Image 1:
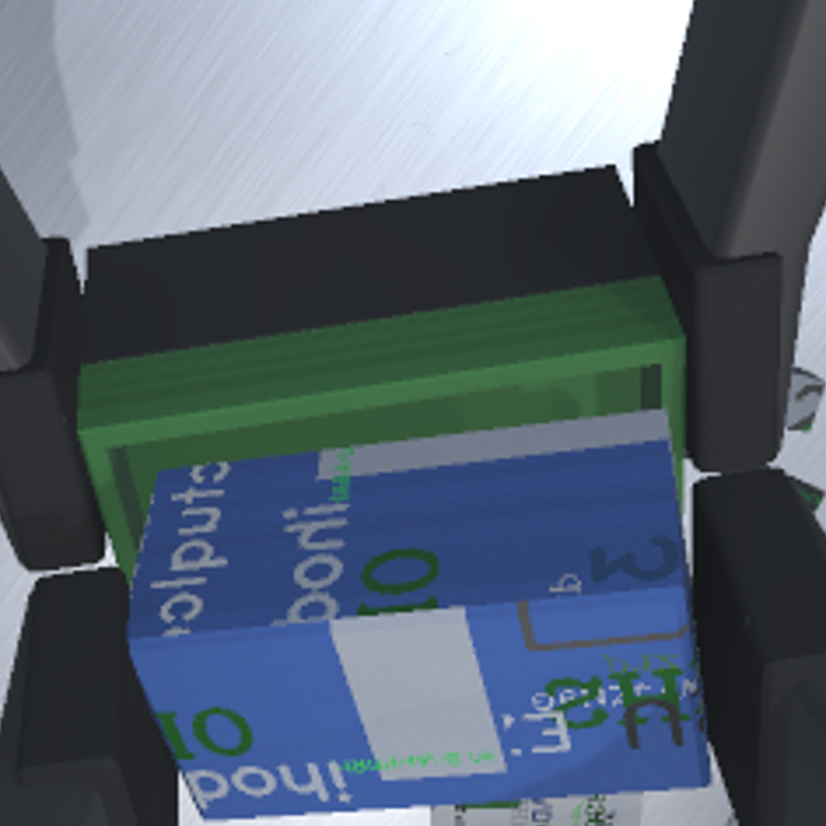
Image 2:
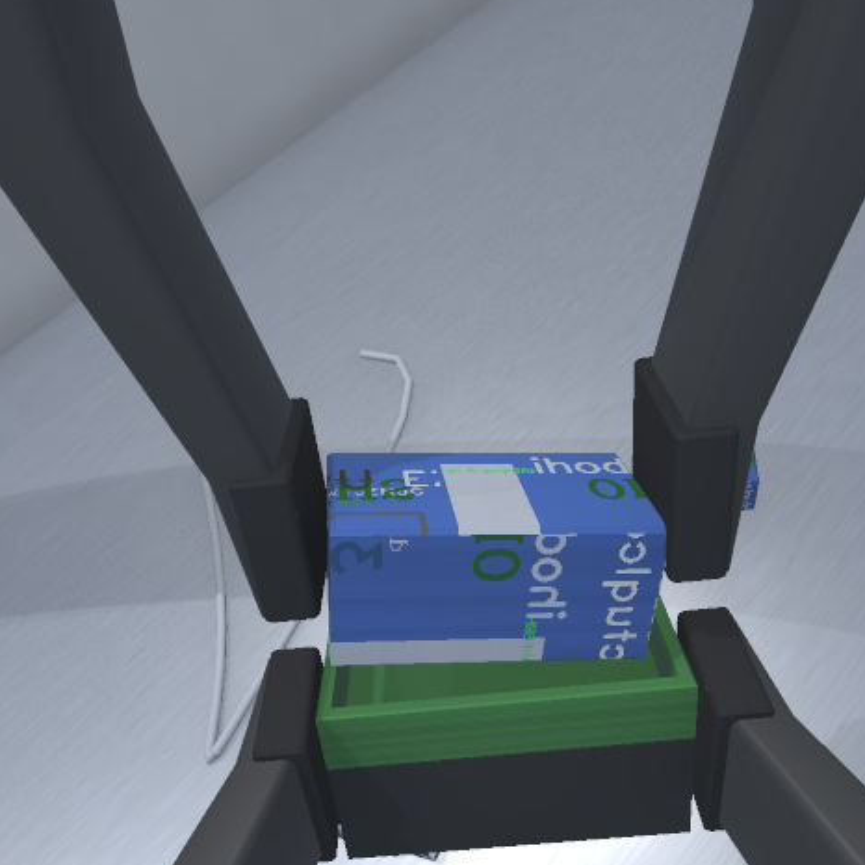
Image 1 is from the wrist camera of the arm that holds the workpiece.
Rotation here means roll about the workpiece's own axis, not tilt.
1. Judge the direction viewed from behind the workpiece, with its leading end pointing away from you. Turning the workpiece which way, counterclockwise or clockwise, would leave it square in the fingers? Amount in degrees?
Clockwise, 6°

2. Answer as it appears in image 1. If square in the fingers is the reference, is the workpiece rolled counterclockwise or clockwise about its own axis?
Counterclockwise

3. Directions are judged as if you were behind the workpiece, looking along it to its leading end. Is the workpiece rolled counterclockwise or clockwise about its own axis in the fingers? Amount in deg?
Counterclockwise, 6°

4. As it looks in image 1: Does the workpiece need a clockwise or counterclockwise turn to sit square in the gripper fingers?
Clockwise

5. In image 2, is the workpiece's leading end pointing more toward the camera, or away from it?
Away
